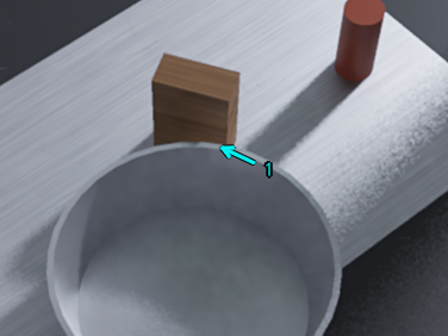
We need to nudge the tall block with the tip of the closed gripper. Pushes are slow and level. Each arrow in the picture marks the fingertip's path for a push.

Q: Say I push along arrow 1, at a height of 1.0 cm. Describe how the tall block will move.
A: It slides along with almost no turn.
